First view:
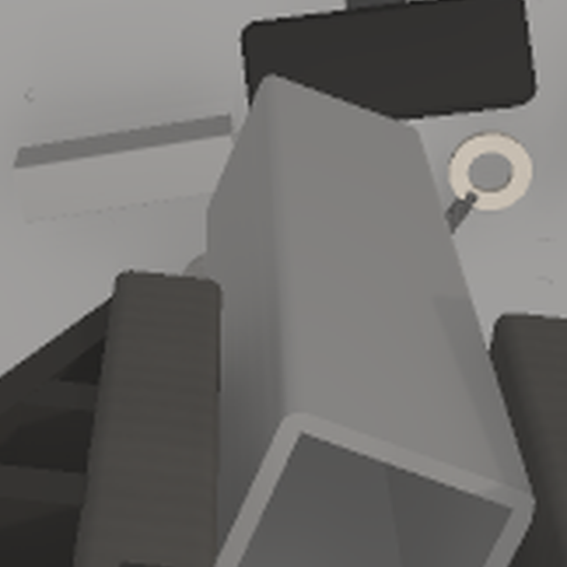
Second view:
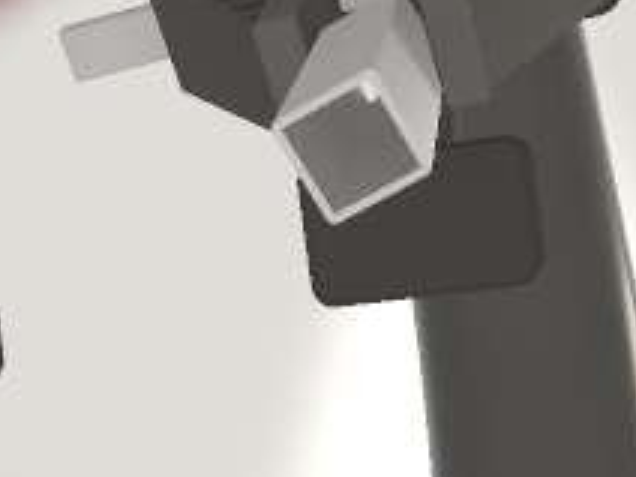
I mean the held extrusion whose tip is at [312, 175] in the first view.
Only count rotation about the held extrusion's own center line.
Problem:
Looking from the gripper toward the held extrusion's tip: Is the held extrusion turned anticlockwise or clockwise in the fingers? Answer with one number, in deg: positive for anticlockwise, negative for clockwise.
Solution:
-15

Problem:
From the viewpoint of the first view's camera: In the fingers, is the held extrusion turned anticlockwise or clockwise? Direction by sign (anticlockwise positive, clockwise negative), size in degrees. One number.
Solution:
-15
